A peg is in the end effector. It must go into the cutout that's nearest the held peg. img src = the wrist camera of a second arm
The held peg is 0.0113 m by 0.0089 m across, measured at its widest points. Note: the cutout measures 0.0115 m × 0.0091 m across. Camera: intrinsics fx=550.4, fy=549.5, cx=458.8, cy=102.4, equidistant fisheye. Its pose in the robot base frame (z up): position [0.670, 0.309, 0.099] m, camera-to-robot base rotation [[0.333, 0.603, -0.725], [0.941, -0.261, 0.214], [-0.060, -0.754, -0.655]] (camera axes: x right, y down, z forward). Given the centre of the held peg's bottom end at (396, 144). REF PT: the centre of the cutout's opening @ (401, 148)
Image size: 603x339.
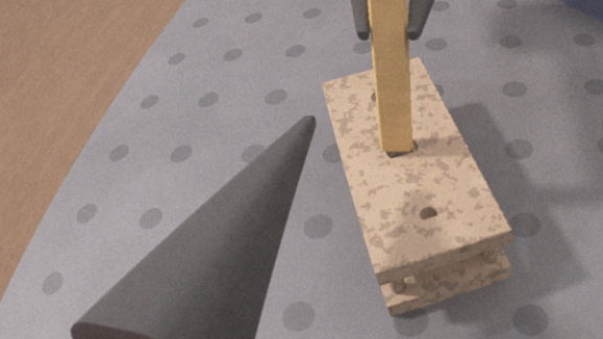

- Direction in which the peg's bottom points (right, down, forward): [-0.03, 0.77, 0.64]
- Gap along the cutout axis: 3 mm

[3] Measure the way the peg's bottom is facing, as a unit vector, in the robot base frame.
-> [-0.01, -0.09, -1.00]

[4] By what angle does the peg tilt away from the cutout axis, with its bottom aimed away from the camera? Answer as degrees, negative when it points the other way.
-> 0

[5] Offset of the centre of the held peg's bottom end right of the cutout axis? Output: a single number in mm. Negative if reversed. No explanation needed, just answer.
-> -1

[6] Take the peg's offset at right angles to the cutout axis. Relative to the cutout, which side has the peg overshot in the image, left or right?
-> Left

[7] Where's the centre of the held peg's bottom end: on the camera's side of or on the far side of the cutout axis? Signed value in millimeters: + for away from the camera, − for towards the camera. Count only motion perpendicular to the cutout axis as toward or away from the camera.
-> 0

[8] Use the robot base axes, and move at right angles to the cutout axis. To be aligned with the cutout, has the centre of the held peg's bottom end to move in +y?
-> Yes

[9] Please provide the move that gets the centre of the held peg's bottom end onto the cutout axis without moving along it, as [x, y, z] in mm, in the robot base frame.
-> [-0.2, 1.5, 0.0]

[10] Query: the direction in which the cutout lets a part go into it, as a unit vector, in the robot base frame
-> [0.00, 0.00, -1.00]

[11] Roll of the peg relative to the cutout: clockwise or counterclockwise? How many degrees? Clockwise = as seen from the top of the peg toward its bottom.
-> 19 deg clockwise
